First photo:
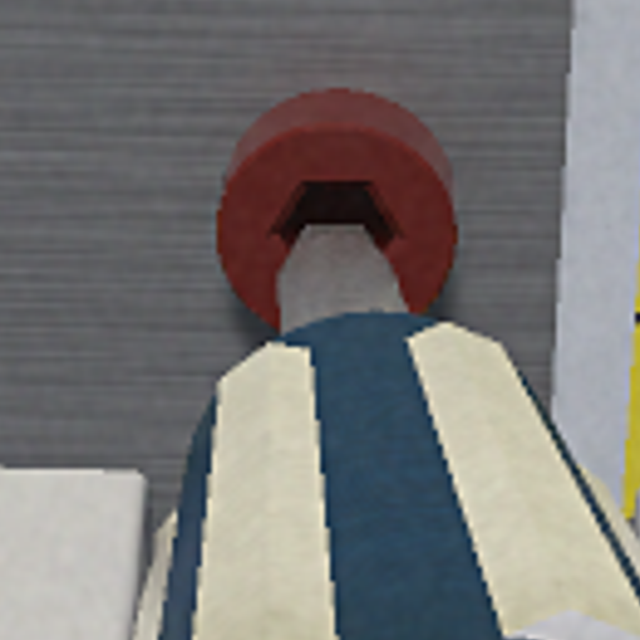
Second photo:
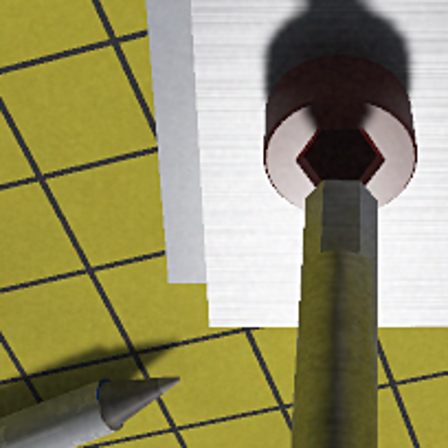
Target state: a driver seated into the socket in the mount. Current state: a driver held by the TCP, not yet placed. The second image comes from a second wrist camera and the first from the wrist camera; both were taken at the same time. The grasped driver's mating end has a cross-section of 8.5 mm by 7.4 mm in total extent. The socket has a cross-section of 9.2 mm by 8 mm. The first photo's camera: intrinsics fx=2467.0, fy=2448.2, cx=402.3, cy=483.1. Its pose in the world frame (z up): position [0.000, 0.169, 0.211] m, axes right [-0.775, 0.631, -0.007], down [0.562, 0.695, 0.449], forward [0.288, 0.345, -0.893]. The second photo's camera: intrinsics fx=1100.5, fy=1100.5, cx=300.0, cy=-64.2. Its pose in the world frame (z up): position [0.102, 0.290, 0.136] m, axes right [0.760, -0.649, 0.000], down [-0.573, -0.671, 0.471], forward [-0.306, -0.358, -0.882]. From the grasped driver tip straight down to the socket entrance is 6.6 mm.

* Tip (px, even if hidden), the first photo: (334, 271)
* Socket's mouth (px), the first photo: (336, 238)
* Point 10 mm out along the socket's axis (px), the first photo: (332, 286)
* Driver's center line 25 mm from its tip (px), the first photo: (343, 324)
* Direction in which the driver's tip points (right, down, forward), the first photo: [-0.05, -0.23, 0.97]
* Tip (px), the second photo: (341, 195)
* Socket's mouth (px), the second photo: (340, 160)
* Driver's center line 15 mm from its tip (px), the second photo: (338, 313)
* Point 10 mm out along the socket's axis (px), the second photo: (343, 216)
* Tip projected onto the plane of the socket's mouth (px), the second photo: (339, 159)
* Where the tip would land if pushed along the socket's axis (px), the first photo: (336, 240)
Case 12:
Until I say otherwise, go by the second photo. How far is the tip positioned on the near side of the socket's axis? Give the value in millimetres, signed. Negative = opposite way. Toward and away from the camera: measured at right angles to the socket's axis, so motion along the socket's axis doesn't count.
0
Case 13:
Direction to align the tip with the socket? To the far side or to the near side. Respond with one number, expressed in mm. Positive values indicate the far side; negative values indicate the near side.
0
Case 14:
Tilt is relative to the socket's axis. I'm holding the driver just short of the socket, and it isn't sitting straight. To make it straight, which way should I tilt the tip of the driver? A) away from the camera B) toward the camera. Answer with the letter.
A
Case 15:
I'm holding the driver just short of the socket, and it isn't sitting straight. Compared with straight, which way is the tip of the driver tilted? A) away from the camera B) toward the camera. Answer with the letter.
B
